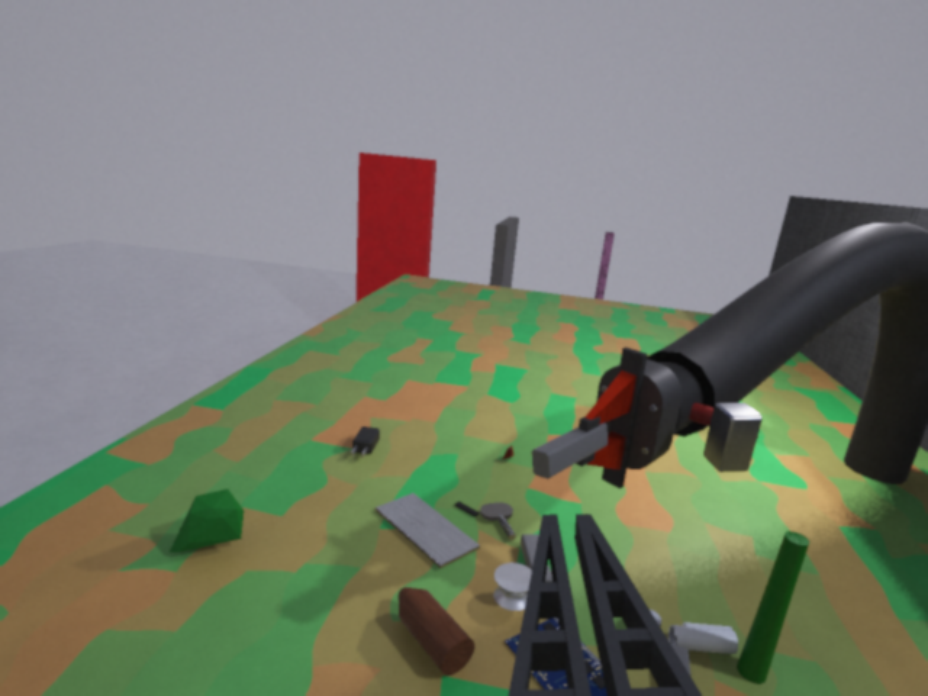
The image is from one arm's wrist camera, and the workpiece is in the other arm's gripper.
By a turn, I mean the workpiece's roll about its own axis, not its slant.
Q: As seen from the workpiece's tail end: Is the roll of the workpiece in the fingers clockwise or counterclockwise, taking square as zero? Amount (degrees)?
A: clockwise, 11 deg
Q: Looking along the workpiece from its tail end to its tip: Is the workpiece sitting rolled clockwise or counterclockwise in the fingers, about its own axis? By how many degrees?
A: clockwise, 11 deg
